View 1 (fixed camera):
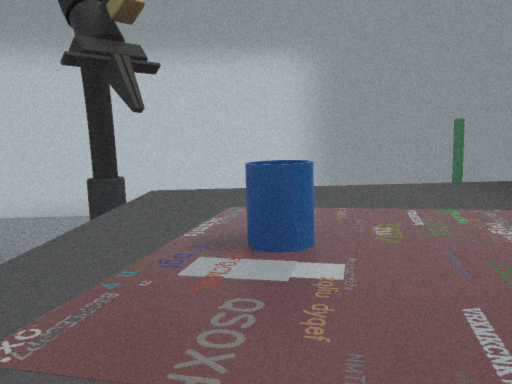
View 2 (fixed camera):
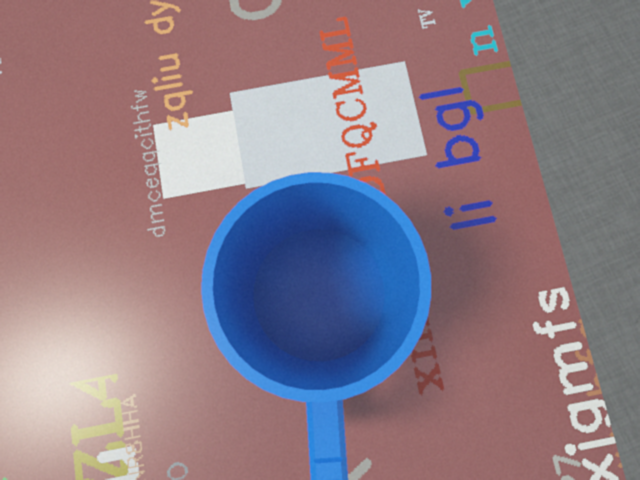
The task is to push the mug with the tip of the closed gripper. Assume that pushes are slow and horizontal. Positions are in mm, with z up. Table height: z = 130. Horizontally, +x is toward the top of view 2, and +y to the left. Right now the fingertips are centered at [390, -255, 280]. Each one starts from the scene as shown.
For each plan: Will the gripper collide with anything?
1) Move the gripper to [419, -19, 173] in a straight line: Yes.
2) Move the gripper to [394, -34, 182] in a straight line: Yes.
